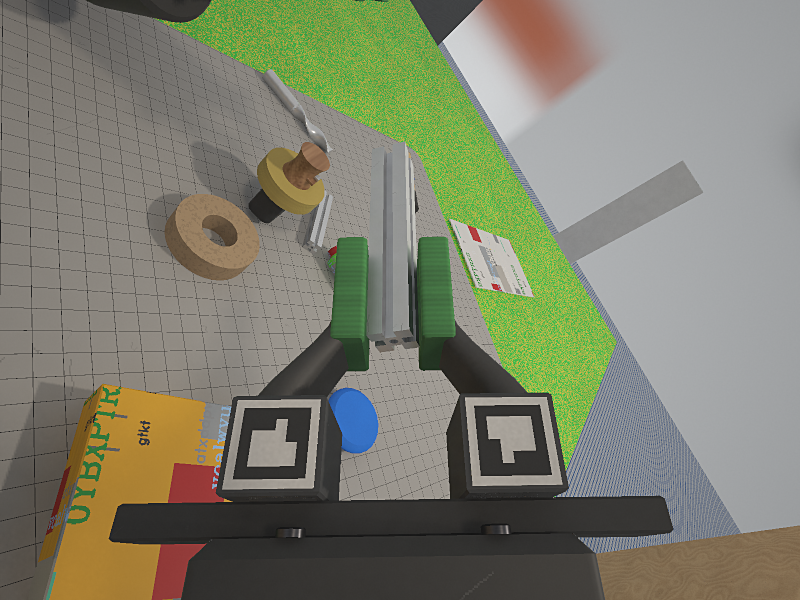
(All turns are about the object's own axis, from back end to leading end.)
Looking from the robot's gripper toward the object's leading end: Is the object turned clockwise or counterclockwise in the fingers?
Counterclockwise
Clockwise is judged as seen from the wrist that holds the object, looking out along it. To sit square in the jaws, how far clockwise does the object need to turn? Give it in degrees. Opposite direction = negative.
+16
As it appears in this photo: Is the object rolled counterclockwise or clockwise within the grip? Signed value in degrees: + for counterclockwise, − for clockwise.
+16
